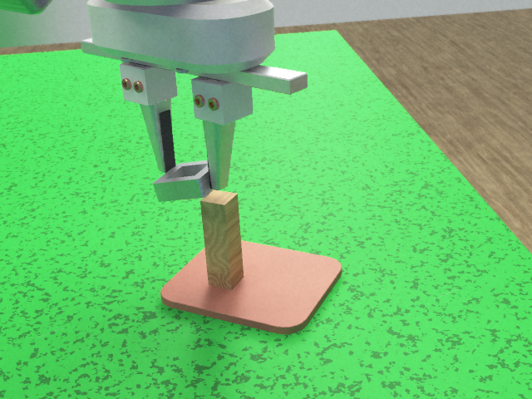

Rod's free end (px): [219, 197]
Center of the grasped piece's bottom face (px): [193, 189]
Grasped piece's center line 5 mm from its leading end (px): [190, 179]
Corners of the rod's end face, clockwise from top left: [200, 200], [213, 189], [237, 193], [224, 205]
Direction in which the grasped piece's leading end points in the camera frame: [0.24, 0.91, 0.33]
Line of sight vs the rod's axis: 64.7°
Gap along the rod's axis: 7.0 mm
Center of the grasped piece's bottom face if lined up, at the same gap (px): [217, 183]
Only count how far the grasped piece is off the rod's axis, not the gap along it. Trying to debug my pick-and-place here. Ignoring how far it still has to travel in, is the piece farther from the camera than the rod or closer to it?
Closer
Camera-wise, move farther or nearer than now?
Farther
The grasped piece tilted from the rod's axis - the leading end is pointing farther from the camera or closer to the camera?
Closer
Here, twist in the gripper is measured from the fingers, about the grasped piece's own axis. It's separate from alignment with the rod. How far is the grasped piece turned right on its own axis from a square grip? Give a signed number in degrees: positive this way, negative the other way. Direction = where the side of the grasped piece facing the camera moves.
18.8
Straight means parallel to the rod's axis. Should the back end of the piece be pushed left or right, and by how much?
Right, 10.5°
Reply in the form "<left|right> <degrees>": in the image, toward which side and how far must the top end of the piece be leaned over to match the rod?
right 10.5
